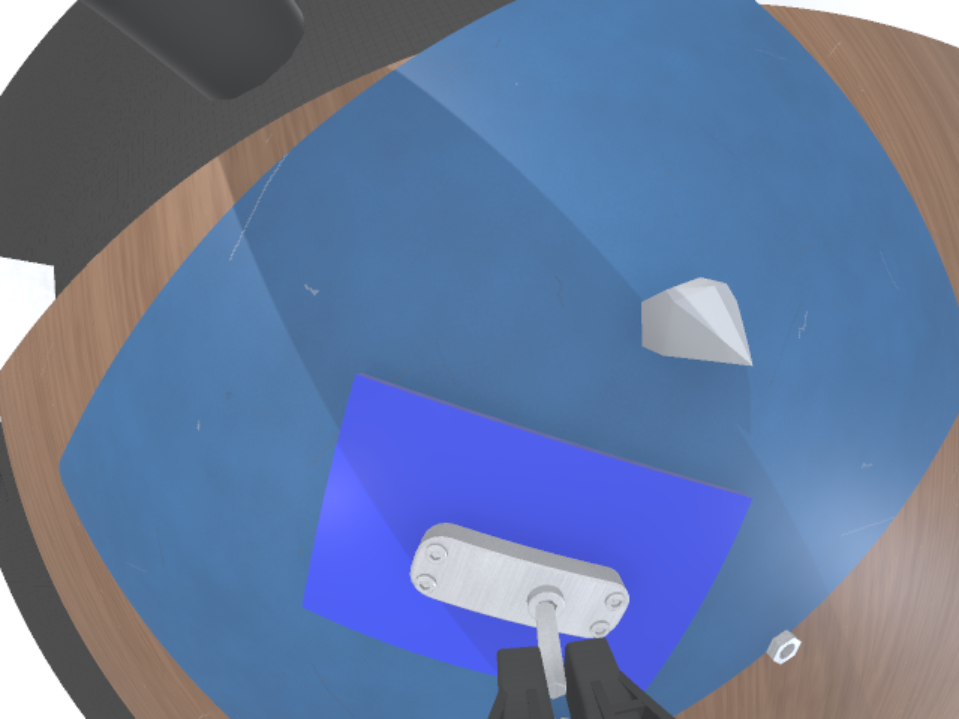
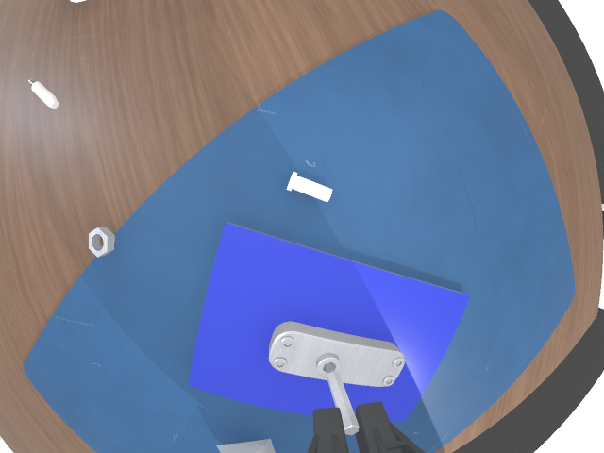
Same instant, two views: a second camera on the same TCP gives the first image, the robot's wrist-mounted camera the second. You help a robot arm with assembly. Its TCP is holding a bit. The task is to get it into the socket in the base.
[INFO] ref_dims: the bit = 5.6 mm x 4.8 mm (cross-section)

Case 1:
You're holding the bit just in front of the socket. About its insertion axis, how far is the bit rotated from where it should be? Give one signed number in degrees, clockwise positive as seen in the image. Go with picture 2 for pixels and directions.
-21°

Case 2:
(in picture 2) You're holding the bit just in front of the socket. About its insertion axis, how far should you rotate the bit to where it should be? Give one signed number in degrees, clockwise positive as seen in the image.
+21°

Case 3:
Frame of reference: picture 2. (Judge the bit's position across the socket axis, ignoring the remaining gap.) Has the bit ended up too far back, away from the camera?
Yes

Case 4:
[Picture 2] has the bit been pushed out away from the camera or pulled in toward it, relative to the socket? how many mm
pushed out away from the camera, 2.3 mm

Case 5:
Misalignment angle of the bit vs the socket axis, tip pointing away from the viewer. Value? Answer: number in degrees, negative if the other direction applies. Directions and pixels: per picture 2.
0
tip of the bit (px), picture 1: [544, 608]
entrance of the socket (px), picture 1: [546, 607]
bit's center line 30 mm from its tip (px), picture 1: [553, 686]
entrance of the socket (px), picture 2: [329, 367]
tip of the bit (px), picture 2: [333, 376]
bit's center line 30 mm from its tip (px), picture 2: [350, 427]
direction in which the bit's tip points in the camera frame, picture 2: [-0.06, -0.09, 0.99]
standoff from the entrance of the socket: 0.34 cm
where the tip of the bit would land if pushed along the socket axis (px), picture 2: [331, 371]
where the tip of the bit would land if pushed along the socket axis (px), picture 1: [543, 601]

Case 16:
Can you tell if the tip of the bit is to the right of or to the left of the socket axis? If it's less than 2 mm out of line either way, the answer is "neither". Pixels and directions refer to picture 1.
neither
